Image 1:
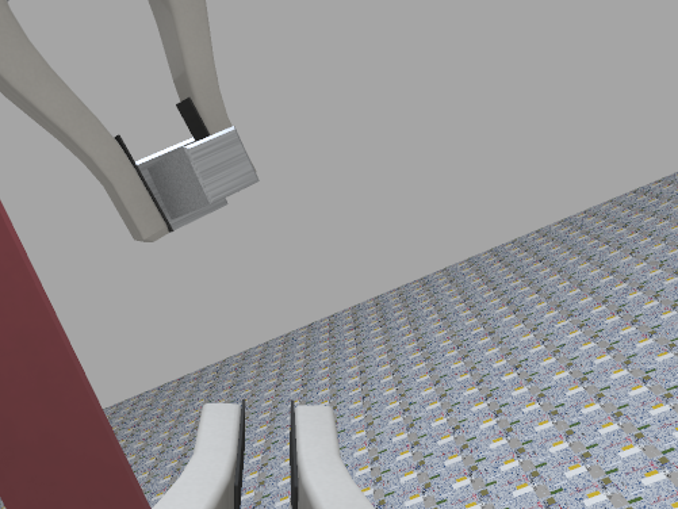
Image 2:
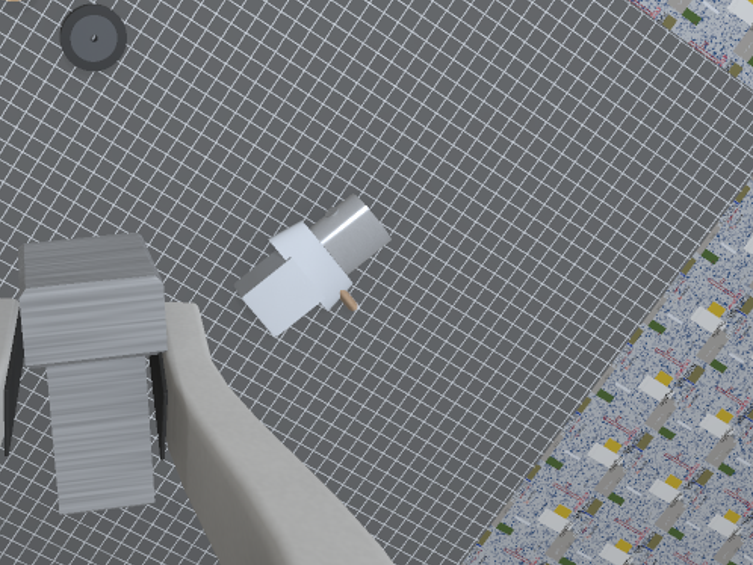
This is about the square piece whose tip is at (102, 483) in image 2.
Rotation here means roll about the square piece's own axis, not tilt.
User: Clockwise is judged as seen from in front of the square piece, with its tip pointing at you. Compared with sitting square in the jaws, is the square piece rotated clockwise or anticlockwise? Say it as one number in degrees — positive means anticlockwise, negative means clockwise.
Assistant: -5.6

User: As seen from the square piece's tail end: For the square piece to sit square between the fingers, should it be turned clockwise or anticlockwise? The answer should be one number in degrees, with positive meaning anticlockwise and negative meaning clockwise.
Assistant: -5.6
